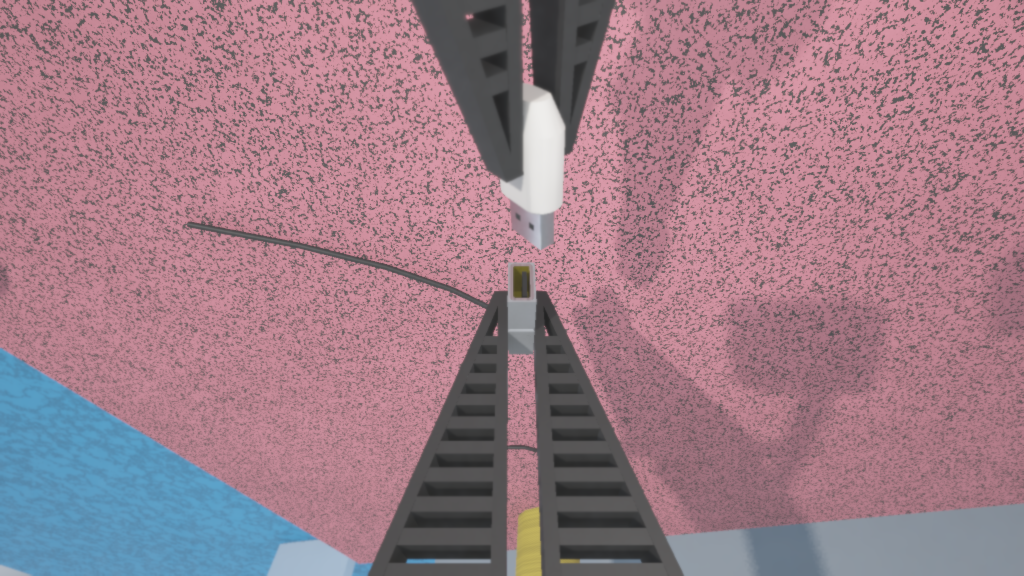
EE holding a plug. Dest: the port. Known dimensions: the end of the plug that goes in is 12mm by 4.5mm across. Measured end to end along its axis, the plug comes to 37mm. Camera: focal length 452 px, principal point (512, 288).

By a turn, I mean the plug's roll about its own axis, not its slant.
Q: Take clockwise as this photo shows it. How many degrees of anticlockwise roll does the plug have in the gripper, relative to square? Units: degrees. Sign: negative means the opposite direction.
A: 0
